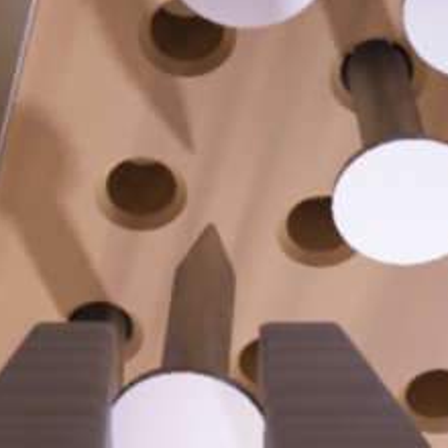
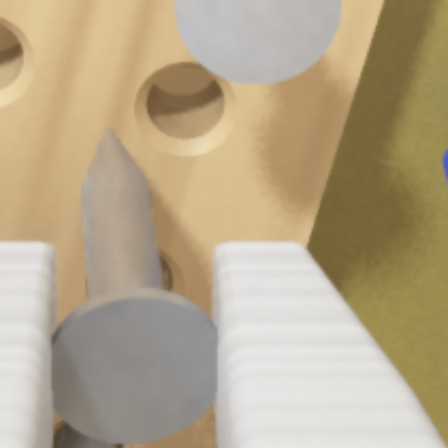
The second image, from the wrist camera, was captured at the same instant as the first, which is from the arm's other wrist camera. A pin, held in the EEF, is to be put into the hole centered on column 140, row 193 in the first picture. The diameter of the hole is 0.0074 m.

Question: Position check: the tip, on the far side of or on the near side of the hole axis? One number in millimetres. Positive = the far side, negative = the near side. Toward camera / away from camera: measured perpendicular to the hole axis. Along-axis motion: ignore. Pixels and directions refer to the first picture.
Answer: 0.2
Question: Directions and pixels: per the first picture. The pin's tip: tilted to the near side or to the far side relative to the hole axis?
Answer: far side
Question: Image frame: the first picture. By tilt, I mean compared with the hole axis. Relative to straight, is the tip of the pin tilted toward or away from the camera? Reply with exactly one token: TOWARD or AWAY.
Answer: AWAY
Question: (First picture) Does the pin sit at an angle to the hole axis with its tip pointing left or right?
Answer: right
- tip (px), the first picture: (211, 226)
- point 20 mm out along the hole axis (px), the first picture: (133, 335)
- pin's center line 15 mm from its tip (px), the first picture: (200, 323)
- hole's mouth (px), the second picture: (186, 109)
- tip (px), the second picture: (108, 132)
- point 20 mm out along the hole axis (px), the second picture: (194, 229)
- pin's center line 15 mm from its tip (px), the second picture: (120, 240)
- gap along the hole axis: 4.8 mm
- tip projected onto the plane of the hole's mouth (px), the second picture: (109, 106)
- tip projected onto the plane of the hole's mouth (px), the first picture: (210, 195)
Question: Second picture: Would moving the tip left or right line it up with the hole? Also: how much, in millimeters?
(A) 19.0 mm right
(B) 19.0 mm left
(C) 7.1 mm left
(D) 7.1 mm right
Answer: D
